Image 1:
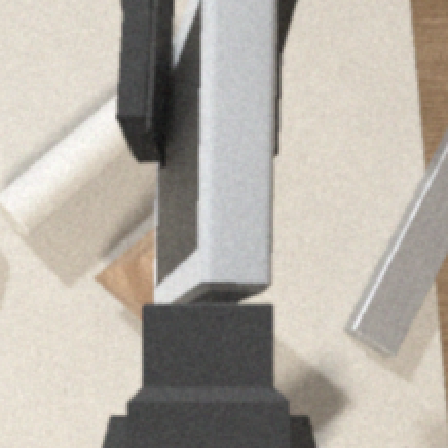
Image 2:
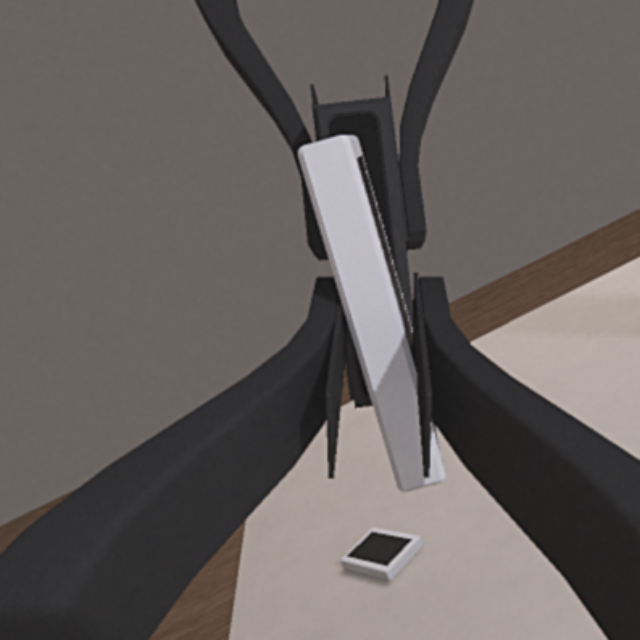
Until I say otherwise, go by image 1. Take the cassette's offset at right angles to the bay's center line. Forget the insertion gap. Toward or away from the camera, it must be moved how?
Toward the camera

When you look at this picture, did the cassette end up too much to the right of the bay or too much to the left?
left

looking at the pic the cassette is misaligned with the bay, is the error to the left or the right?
to the left
